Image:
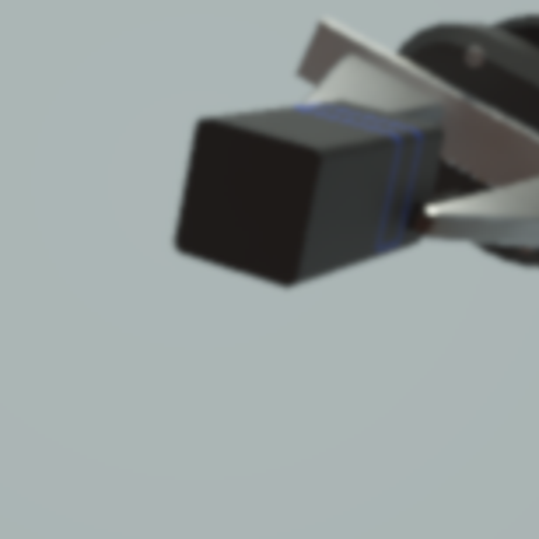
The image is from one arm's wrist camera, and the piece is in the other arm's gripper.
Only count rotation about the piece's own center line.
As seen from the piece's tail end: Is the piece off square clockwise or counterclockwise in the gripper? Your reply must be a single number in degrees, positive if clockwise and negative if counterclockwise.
14
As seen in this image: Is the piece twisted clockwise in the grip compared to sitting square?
No
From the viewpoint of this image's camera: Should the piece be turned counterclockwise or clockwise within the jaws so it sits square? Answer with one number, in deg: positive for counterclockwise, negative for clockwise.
-14
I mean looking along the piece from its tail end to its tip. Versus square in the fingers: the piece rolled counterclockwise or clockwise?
Clockwise
